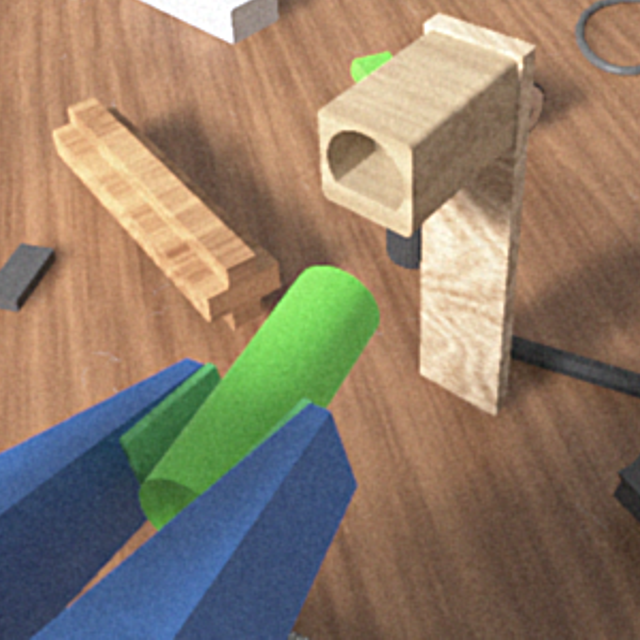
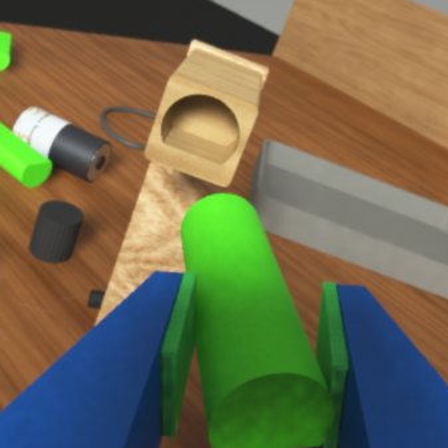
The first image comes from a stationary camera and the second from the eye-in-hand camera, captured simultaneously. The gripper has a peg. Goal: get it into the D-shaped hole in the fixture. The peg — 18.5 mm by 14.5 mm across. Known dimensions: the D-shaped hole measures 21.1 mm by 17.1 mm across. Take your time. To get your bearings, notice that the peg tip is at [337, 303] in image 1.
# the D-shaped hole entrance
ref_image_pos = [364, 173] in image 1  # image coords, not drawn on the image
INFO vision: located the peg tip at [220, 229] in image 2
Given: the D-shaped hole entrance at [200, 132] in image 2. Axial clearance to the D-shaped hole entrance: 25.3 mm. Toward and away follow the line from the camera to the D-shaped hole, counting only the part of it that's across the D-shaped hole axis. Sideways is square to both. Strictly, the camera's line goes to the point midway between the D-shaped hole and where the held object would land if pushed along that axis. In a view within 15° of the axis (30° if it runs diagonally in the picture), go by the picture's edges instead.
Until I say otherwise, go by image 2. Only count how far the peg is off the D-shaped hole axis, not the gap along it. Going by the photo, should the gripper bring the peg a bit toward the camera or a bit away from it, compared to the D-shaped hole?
A bit toward the camera, 12.2 mm.
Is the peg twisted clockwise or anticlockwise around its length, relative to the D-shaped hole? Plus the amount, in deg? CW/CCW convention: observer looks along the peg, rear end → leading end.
anticlockwise, 18°
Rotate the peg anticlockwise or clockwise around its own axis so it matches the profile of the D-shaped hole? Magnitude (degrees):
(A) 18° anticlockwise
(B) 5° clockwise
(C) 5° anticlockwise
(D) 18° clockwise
D
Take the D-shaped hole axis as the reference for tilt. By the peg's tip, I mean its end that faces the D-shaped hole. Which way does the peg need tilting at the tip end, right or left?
Right
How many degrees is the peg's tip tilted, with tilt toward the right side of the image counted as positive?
-13°
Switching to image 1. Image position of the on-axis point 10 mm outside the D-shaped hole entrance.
[335, 196]
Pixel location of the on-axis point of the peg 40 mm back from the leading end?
[236, 450]
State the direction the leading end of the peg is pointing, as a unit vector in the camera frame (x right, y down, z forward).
[0.46, -0.50, 0.73]
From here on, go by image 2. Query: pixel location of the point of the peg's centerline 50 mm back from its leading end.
[264, 395]
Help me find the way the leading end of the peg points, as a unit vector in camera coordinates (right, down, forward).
[-0.18, -0.36, 0.92]
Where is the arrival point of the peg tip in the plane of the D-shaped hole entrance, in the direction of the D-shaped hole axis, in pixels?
[229, 186]
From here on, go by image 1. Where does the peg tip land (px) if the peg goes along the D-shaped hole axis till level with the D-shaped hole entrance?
[412, 236]
